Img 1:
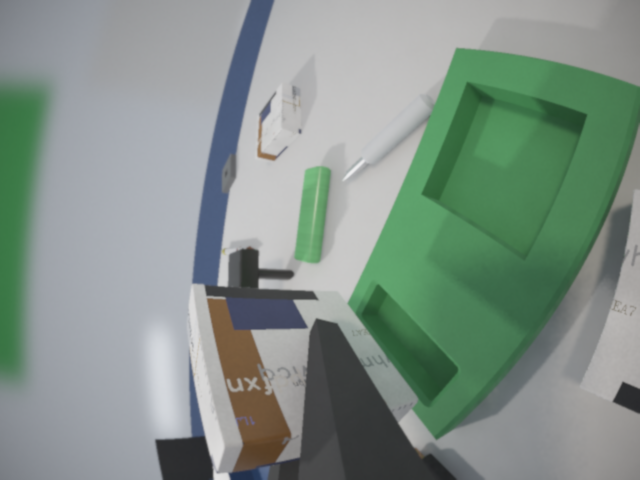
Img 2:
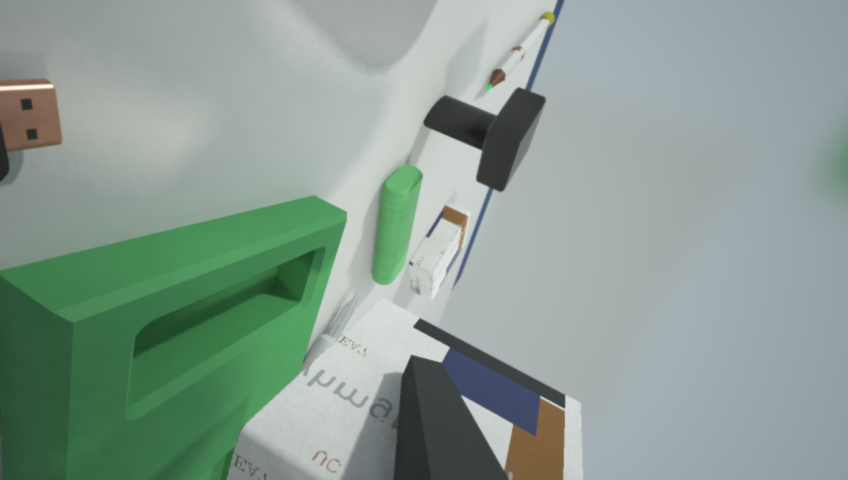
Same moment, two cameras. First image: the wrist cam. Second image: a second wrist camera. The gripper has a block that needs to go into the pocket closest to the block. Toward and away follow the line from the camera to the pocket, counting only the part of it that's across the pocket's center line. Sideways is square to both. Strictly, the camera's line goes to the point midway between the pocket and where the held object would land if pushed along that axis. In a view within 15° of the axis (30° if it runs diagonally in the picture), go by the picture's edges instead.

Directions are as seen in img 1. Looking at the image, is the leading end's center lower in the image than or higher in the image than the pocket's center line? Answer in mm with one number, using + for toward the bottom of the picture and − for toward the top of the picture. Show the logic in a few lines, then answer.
Leading end at (361, 356), pocket at (400, 340)
Gap along the axis ≈ 23.3 mm
Pushed straight in, it lands at (406, 347)
Its miss has a component of 8.3 px toward the bottom of the picture
Scale that way ≈ 2.52 px/mm
Offset = 8.3 / 2.52 = 3.3 mm
Final answer: 3.3
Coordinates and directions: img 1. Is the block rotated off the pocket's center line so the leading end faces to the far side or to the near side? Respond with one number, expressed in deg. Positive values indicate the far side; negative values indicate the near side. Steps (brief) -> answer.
Leading end at (361, 356)
50 mm back along its center line: (207, 369)
If it were straight, that would be at (209, 375)
The difference has a component of 0.7 px to the far side
At about 0.77 px/mm, that's 0.7 / 0.77 = 0.9 mm
Its back end leans asin(0.9 / 50) = 1° that way, so its leading end points to the near side
Final answer: -1
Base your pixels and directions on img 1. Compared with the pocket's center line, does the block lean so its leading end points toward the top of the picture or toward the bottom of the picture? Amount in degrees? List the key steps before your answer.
Leading end at (361, 356)
50 mm back along its center line: (207, 369)
If it were straight, that would be at (209, 375)
The difference has a component of 5.5 px toward the top of the picture
At about 3.82 px/mm, that's 5.5 / 3.82 = 1.4 mm
Its back end leans asin(1.4 / 50) = 2° that way, so its leading end points toward the bottom of the picture
Final answer: Down, 2°
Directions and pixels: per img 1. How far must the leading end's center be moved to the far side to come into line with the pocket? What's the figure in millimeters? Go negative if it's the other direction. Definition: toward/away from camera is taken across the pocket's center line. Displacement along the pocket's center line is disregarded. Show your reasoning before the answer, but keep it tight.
Img 1: leading end at (361, 356), pocket at (400, 340)
Img 2: leading end at (319, 378), pocket at (247, 315)
Let g be the gap along the axis, d the offset away from img 1's camera, and s the offset downward in img 1
s ≈ 3.3 mm
In img 1 it looks 13.7 mm out along the axis: 0.67 g + 0.74 d - 0.02 s = 13.7
In img 2 it looks 19.3 mm out along the axis: 0.89 g - 0.04 d - 0.46 s = 19.3
Solving: g = 23.3 mm, d = -2.5 mm
Final answer: 2.5
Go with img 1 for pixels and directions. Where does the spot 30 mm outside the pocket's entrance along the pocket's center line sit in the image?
(339, 350)
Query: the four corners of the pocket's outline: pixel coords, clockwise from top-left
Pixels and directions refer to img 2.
(144, 332), (322, 251), (306, 306), (134, 413)
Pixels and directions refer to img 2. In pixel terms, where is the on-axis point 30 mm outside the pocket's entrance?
(356, 383)
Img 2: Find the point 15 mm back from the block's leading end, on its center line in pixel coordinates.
(382, 415)
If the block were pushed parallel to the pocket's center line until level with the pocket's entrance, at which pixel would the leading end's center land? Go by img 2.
(233, 323)
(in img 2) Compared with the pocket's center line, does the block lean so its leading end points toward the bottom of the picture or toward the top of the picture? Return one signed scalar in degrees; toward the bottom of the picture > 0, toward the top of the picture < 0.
1
